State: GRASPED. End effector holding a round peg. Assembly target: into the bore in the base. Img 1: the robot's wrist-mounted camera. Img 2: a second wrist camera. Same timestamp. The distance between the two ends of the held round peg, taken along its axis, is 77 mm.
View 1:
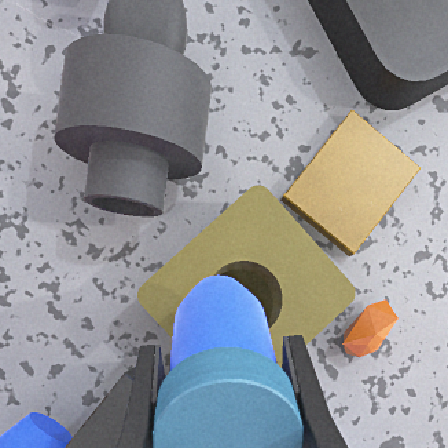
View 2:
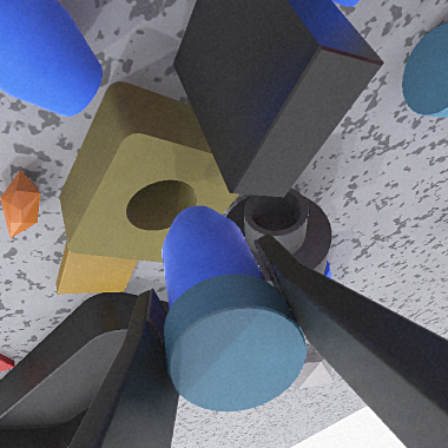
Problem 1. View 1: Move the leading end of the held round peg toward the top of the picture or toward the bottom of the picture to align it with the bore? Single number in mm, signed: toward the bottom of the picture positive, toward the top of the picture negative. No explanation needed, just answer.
-2.3
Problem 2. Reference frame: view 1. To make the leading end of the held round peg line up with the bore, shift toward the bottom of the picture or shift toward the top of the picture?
up
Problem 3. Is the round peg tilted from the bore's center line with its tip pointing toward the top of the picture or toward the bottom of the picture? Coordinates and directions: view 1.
up
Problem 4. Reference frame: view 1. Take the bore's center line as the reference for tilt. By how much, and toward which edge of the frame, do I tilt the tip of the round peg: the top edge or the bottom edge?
28° toward the bottom edge
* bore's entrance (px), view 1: (244, 299)
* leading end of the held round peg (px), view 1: (218, 302)
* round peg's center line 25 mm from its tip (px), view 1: (221, 335)
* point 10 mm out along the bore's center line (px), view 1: (246, 297)
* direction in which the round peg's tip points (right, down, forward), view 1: [-0.08, -0.47, 0.88]
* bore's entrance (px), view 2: (162, 206)
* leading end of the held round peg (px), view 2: (197, 230)
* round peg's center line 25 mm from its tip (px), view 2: (206, 261)
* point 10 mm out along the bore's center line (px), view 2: (167, 224)
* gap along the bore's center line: 19.7 mm
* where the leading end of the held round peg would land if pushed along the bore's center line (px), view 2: (184, 193)
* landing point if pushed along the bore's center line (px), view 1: (217, 305)
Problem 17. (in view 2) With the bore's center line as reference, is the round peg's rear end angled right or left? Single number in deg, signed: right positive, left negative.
-2
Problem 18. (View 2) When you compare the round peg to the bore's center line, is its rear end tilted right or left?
left
